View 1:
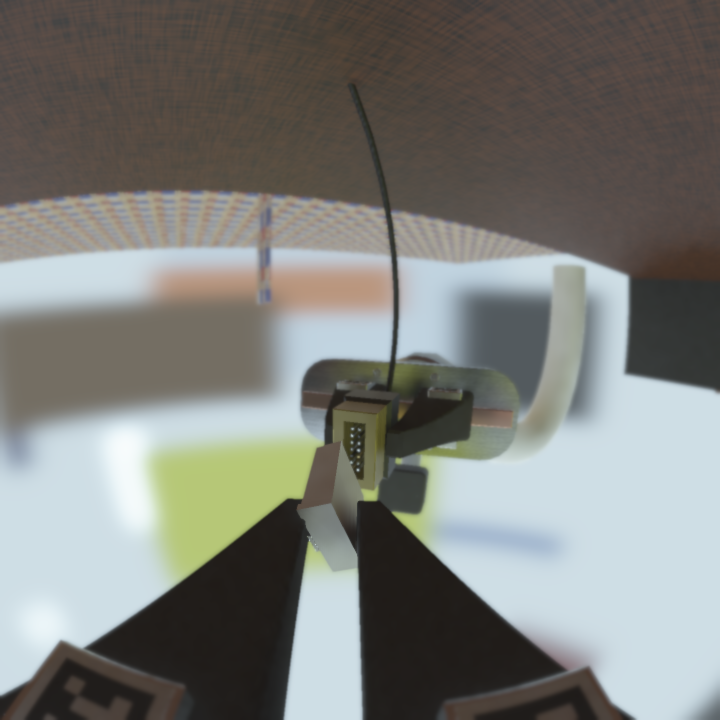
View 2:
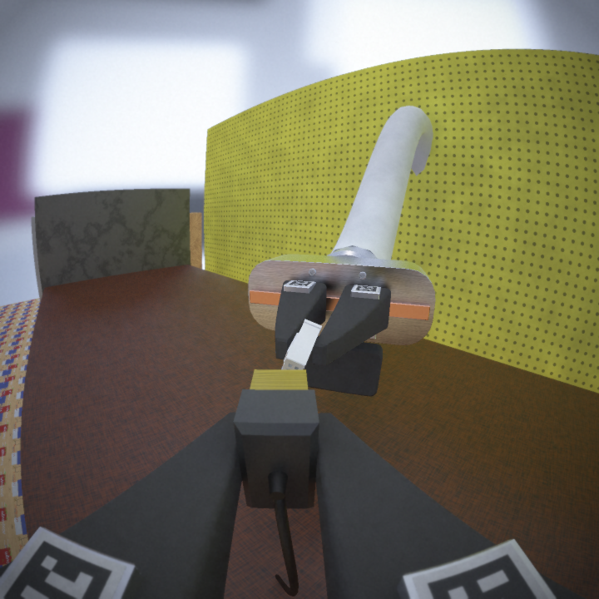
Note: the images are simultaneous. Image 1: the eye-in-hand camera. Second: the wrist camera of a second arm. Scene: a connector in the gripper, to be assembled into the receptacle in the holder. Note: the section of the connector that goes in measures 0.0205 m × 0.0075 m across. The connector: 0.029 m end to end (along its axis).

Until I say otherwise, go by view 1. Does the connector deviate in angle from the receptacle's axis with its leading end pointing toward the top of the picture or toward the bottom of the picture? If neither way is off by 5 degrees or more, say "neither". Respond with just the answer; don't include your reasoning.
Up
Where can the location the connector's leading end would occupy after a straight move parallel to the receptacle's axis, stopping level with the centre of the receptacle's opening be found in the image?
(359, 452)
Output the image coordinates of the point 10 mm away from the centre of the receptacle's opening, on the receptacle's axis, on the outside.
(343, 461)
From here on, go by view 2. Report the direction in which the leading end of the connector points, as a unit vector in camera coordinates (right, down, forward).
[-0.26, 0.40, -0.88]
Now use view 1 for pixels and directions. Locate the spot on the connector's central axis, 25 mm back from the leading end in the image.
(333, 530)
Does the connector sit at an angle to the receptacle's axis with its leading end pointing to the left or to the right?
Left
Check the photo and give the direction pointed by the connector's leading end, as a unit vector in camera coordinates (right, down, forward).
[0.03, -0.28, 0.96]
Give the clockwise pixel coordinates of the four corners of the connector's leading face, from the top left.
(316, 446), (341, 440), (363, 495), (340, 500)
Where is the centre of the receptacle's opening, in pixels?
(353, 451)
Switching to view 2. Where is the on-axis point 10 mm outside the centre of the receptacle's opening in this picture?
(281, 391)
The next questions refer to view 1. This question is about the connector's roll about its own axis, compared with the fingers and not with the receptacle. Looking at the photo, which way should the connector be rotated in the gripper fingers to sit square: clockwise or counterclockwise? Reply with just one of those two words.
clockwise
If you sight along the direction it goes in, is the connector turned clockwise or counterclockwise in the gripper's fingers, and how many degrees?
Counterclockwise, 20 degrees
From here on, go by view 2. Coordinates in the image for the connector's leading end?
(287, 381)
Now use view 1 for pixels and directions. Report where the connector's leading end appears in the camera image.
(340, 472)
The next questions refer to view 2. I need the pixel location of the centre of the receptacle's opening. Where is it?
(281, 407)
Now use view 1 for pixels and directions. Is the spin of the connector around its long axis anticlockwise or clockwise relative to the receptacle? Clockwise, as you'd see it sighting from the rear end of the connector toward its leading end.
Anticlockwise
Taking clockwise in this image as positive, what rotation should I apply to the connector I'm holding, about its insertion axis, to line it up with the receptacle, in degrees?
+18°
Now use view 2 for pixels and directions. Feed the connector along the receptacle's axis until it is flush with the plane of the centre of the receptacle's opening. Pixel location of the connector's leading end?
(287, 407)
